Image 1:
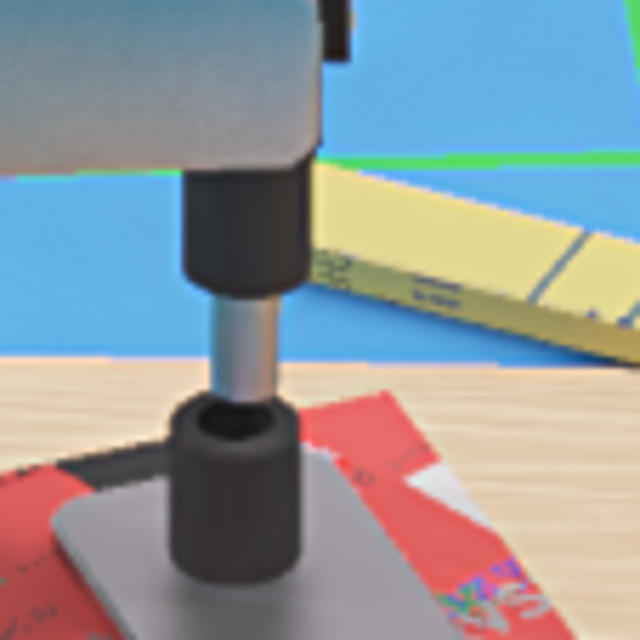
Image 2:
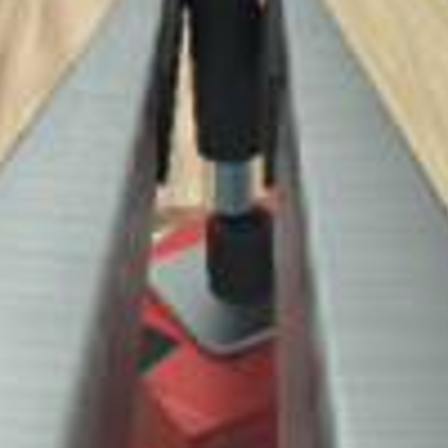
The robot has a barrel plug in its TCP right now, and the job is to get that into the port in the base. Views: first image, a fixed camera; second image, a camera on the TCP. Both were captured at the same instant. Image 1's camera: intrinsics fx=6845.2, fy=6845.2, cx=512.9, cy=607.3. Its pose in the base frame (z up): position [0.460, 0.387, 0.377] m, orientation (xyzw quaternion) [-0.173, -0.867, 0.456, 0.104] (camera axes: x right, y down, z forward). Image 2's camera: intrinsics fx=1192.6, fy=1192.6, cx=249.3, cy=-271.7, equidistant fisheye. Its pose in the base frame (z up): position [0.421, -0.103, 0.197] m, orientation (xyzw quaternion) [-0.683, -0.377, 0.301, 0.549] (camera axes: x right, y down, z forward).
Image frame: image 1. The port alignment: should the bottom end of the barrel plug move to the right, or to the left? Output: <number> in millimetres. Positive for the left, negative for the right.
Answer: 0.7
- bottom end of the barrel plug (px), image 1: (244, 393)
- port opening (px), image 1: (235, 420)
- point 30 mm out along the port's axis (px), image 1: (234, 80)
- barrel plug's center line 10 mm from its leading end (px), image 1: (246, 279)
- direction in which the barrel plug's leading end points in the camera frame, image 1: [-0.04, 0.85, 0.52]
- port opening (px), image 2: (242, 220)
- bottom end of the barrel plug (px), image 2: (235, 208)
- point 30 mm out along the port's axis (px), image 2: (242, 40)
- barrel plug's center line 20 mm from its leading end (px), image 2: (228, 90)
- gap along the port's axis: 1.9 mm
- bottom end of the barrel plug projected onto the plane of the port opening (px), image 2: (235, 218)
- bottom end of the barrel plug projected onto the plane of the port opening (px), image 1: (244, 413)
